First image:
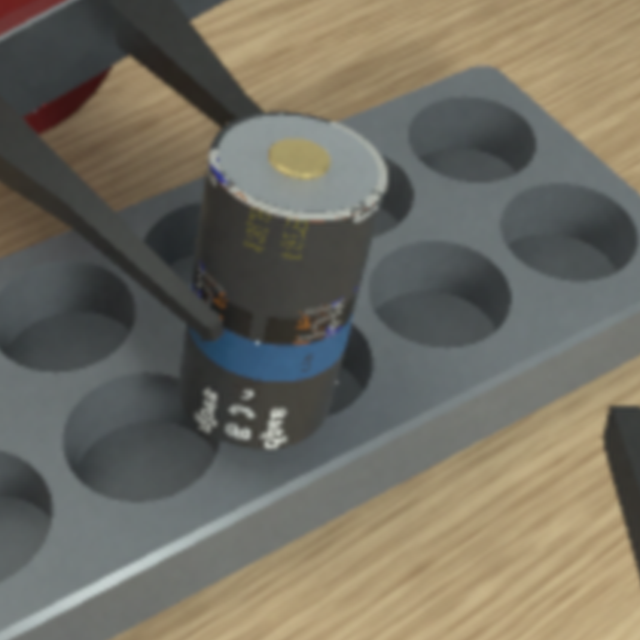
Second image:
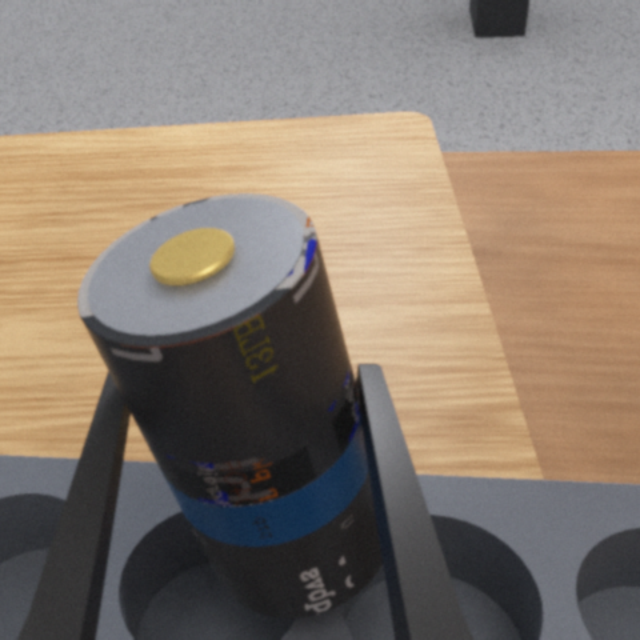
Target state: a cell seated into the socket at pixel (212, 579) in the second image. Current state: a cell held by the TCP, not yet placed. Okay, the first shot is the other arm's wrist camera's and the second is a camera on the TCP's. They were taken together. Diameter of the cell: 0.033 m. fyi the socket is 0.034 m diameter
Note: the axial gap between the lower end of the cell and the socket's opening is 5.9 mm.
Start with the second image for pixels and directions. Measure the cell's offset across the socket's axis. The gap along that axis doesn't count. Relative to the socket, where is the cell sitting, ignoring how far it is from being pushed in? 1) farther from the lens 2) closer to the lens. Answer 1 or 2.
1

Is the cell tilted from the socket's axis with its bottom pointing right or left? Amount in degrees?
11° right

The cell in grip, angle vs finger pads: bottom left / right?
right
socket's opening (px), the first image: x=298, y=360
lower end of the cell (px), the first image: x=254, y=392
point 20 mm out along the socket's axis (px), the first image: x=300, y=301
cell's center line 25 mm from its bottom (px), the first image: x=270, y=307
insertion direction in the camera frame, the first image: [-0.01, 0.64, 0.77]
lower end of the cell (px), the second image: x=299, y=533
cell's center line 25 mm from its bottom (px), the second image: x=263, y=440
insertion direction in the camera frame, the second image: [0.09, 0.79, 0.61]
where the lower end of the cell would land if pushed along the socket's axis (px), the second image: x=301, y=553
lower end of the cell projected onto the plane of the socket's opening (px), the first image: x=254, y=409

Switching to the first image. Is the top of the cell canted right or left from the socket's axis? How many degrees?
8° right

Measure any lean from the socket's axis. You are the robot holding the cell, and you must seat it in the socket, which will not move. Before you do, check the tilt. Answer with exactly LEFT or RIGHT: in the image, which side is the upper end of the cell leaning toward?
RIGHT

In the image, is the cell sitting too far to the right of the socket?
No

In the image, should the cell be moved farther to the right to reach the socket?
Yes
